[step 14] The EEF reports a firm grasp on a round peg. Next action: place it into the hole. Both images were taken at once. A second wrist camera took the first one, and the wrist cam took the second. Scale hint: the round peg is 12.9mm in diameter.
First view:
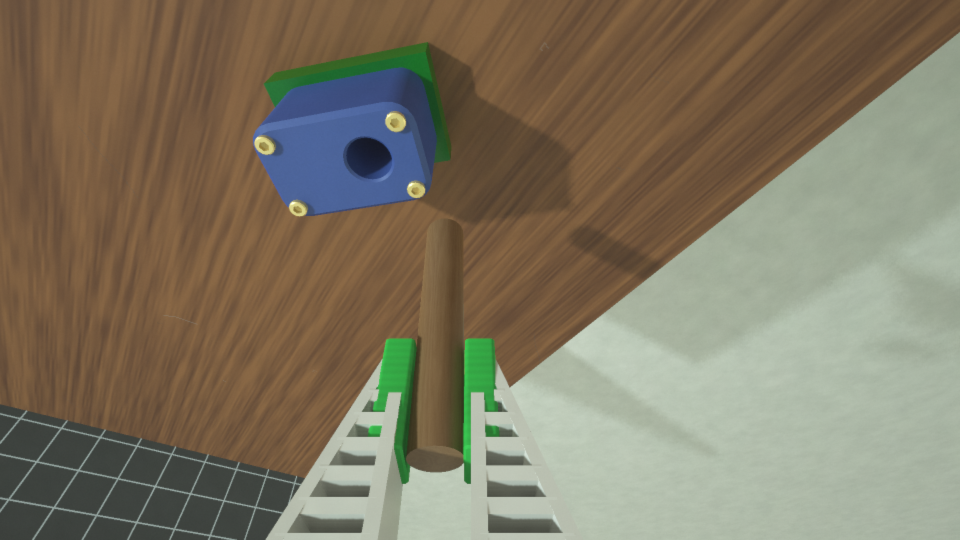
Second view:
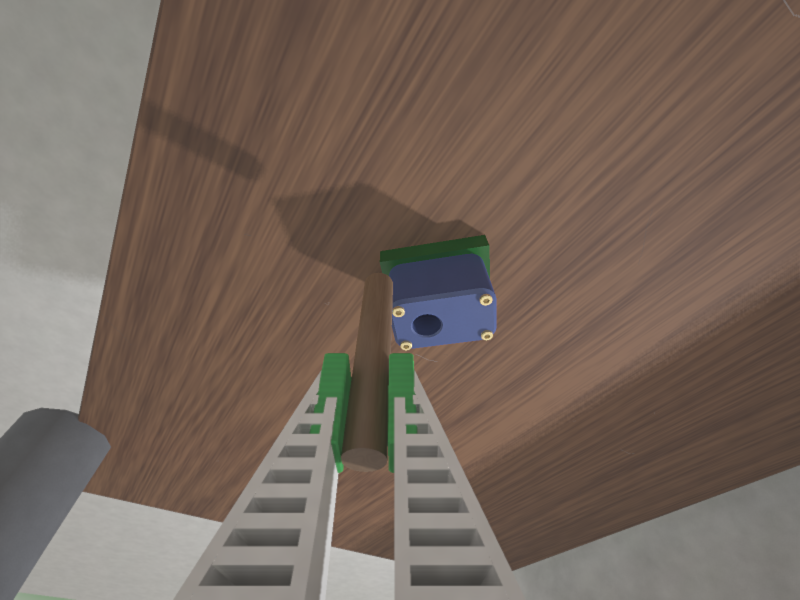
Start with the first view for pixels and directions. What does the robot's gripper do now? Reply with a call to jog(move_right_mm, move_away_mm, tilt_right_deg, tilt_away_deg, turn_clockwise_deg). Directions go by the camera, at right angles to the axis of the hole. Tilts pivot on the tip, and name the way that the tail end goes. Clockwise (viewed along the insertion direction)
jog(-29.6, -20.9, -1, 0, 0)
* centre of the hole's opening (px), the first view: (368, 160)
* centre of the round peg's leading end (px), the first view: (445, 233)
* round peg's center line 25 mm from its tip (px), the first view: (443, 280)
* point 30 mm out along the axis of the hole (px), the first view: (349, 213)
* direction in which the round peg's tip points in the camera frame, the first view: [-0.02, -0.67, 0.74]
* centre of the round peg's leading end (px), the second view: (378, 284)
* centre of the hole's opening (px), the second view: (426, 326)
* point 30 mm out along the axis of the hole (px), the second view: (431, 372)
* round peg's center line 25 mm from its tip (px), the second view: (375, 321)
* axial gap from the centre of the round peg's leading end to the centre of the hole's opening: 2.0 mm
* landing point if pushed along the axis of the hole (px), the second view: (379, 281)
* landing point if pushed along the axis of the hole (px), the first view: (445, 229)

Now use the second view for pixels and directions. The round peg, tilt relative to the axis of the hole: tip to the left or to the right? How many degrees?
1° right

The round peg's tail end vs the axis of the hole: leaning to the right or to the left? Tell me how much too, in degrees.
1° left
